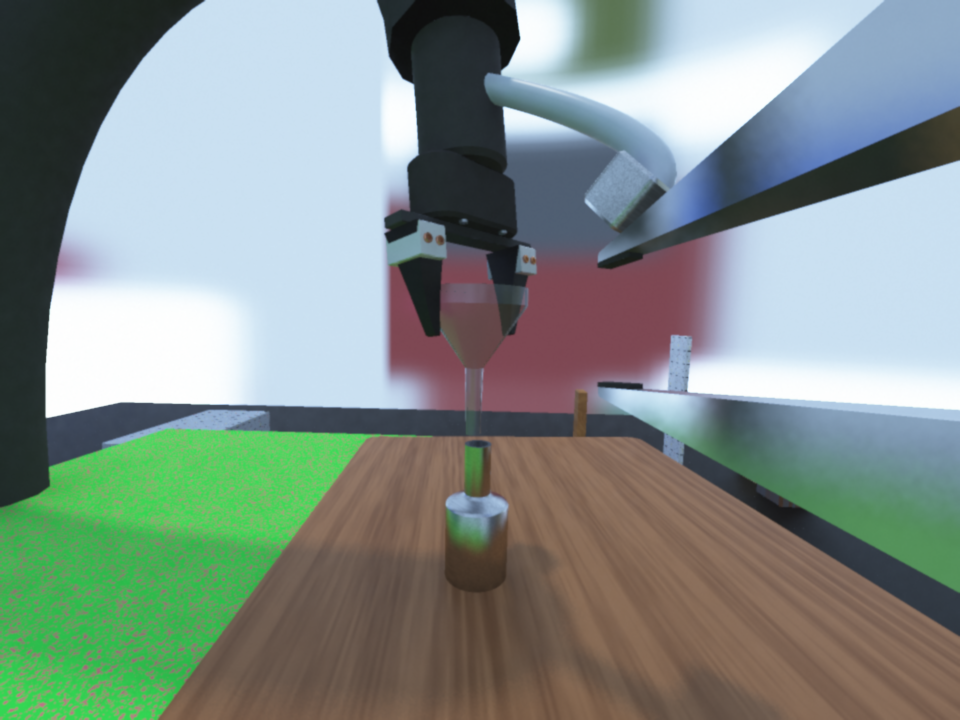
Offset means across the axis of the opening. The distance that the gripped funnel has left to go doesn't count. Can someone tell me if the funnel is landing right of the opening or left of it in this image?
It's landing left of it.

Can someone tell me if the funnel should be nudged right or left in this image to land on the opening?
It should be nudged right.

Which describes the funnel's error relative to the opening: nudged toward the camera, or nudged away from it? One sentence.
It's nudged away from the camera.

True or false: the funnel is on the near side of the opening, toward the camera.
False

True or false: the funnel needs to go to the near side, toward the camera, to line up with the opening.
True
